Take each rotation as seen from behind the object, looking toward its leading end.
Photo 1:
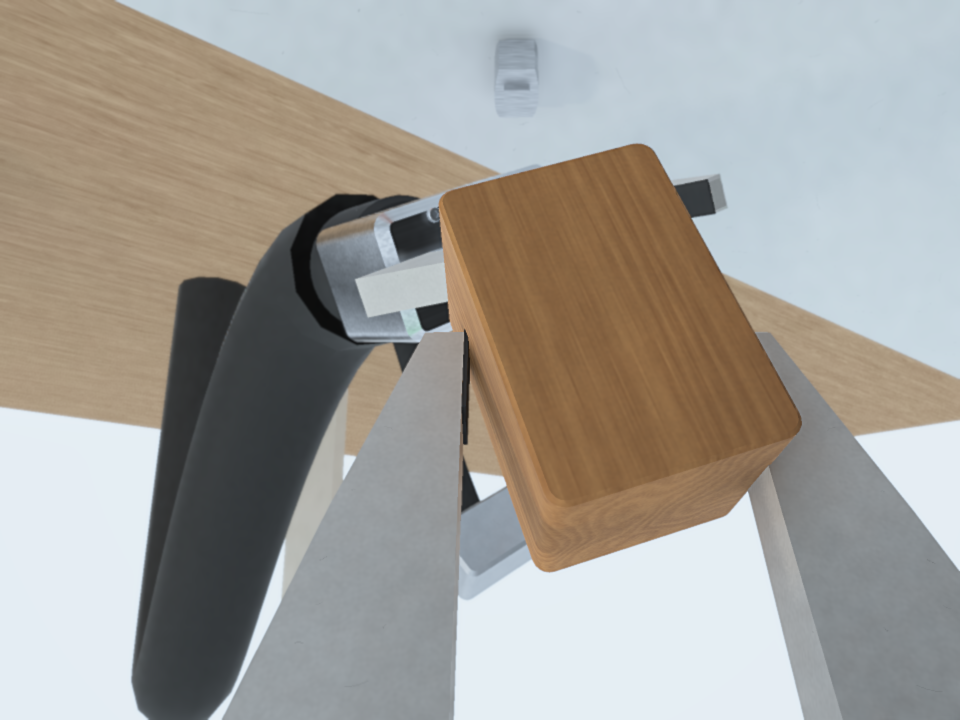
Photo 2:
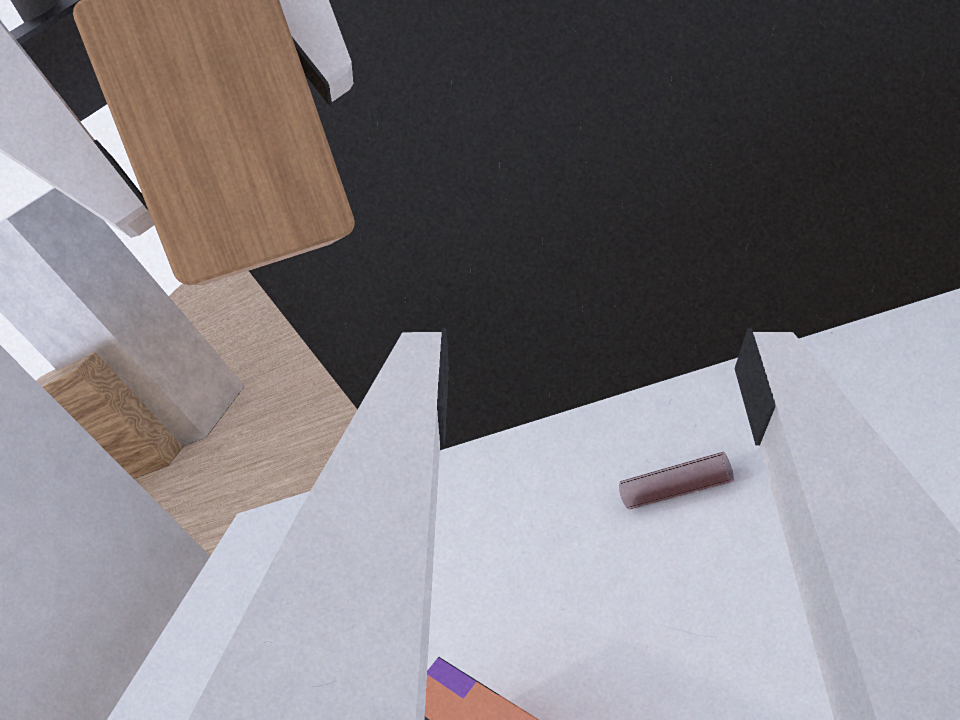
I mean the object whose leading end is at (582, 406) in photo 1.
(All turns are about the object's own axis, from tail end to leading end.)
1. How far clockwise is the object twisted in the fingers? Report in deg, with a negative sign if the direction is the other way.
-18
